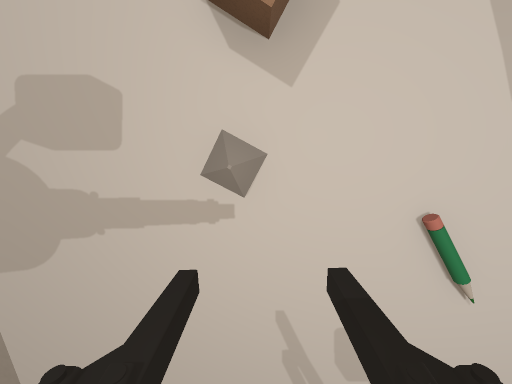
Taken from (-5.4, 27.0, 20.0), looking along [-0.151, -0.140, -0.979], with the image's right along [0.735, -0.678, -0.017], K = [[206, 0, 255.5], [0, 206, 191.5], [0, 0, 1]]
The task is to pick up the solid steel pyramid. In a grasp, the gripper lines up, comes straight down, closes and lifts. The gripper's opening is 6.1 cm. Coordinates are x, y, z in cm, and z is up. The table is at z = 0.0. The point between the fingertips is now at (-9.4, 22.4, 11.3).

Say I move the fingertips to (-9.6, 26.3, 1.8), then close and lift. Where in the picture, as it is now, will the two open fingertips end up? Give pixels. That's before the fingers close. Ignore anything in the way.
(197, 187) and (264, 186)

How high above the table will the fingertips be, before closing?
1.8 cm

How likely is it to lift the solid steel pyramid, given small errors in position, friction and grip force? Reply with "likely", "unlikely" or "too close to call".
unlikely

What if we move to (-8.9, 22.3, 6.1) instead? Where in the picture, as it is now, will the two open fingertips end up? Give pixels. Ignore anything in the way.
(226, 232) and (311, 231)

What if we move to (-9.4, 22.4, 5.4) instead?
(221, 232) and (301, 231)

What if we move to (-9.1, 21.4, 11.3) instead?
(219, 291) and (346, 289)

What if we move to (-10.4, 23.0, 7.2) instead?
(200, 246) and (291, 245)

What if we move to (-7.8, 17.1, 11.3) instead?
(296, 331) and (419, 331)

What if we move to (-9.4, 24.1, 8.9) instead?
(189, 237) and (295, 235)

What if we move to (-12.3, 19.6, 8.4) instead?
(211, 307) and (305, 306)

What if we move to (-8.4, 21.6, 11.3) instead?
(224, 279) and (354, 278)
